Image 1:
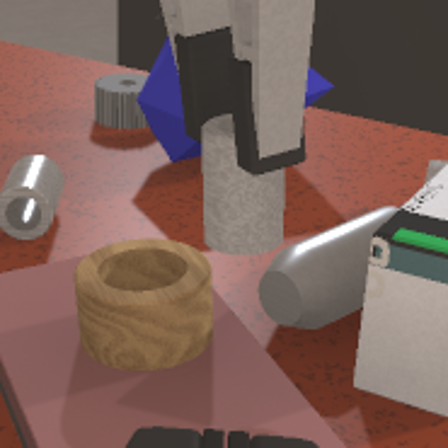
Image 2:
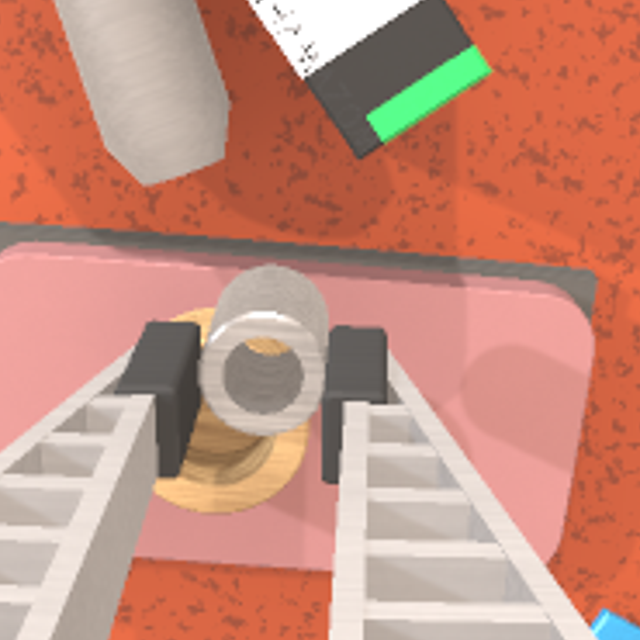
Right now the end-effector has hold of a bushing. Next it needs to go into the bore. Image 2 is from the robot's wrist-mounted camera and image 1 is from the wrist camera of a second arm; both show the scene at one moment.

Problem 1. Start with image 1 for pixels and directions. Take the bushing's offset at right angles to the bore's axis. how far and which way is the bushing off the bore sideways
19.2 mm right
